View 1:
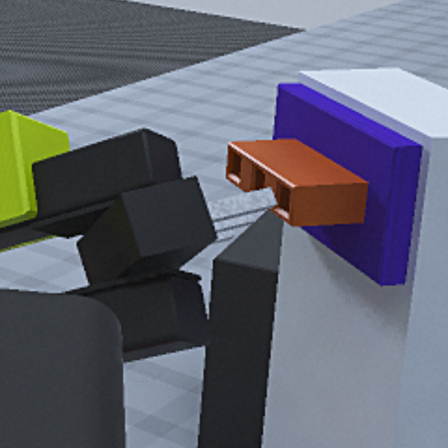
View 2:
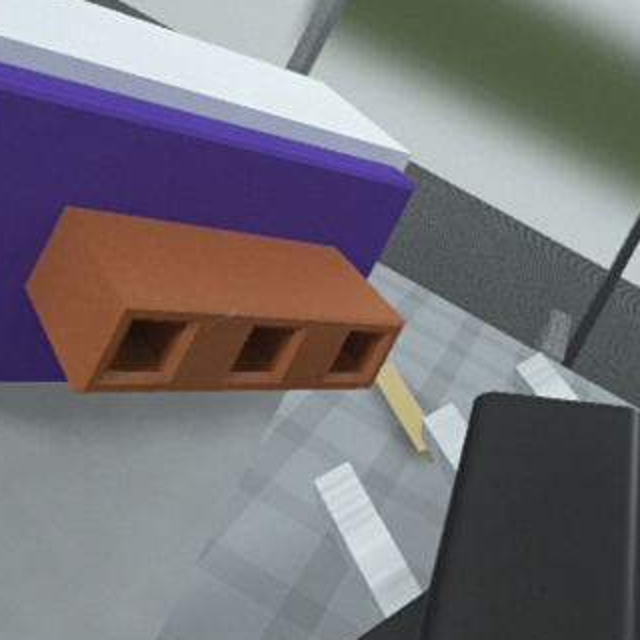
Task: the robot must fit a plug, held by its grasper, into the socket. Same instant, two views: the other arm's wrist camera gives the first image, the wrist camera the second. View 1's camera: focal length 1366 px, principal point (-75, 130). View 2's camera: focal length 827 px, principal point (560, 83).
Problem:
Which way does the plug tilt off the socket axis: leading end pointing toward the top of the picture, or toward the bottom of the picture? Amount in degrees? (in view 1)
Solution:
10° up
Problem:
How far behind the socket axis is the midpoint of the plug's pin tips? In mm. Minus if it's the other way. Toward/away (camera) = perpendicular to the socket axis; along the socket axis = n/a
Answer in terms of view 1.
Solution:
-15
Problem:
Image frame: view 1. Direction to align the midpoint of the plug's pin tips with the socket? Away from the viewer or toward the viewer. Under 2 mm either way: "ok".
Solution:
away
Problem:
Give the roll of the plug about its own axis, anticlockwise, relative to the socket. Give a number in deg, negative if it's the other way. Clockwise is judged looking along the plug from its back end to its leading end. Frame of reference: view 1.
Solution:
36
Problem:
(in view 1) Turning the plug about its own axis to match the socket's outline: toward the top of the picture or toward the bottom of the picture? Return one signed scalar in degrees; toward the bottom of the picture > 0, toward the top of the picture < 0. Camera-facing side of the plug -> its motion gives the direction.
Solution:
36
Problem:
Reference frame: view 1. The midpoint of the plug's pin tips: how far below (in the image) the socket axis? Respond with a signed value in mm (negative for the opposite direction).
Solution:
7
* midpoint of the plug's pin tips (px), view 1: (249, 214)
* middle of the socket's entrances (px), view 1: (257, 182)
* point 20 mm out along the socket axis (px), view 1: (172, 186)
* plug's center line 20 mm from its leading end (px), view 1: (160, 236)
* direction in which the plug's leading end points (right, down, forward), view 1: [0.96, -0.21, 0.21]
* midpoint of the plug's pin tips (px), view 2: (436, 420)
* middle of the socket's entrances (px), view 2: (267, 354)
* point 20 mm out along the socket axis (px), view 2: (372, 496)
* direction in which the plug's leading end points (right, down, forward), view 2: [-0.61, -0.54, 0.59]
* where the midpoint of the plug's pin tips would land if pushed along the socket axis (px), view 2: (388, 365)
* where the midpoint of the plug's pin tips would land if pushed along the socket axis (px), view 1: (292, 212)
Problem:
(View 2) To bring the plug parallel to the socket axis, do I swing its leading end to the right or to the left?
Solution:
left
